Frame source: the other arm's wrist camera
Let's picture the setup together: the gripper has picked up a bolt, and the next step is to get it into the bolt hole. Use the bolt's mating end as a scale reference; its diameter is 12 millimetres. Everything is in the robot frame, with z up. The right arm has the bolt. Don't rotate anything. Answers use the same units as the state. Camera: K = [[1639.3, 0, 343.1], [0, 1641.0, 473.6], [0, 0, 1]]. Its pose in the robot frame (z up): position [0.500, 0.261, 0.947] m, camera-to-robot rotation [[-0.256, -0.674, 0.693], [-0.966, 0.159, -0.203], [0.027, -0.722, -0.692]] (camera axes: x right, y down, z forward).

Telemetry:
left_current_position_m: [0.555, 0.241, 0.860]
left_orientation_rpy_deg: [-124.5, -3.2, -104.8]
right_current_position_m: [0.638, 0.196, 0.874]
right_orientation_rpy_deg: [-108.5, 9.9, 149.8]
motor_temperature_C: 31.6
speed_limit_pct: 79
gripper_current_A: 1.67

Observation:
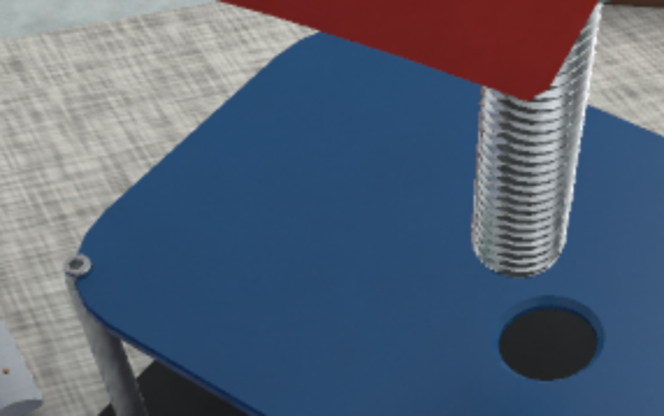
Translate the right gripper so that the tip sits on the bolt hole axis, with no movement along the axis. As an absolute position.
[0.636, 0.193, 0.874]
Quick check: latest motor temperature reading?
31.6 C
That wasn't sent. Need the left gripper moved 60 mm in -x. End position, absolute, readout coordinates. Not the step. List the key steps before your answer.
Now at [0.555, 0.241, 0.860]
Move by [-0.060, 0.000, 0.000]
x: 0.555 - 0.060 = 0.495
y: 0.241 + 0.000 = 0.241
z: 0.860 + 0.000 = 0.860
=> [0.495, 0.241, 0.860]
